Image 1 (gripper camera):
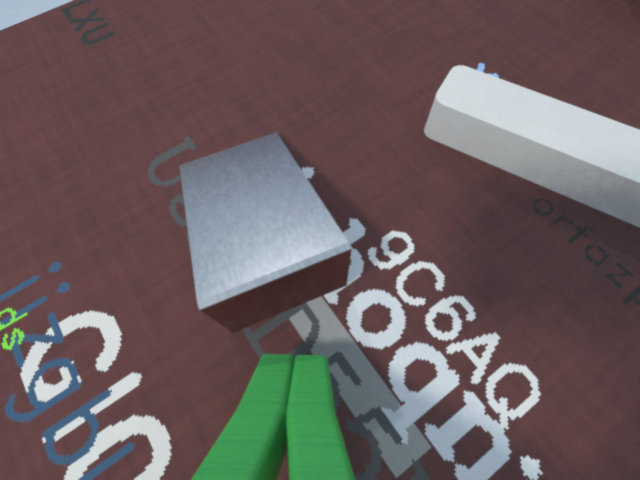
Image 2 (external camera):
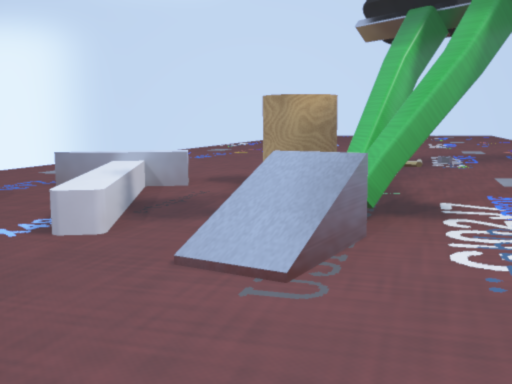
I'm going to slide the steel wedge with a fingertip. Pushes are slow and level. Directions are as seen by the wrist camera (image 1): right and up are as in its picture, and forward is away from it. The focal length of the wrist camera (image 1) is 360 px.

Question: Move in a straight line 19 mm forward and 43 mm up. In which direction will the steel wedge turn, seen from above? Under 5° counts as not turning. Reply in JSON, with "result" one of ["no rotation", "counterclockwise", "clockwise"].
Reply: {"result": "counterclockwise"}
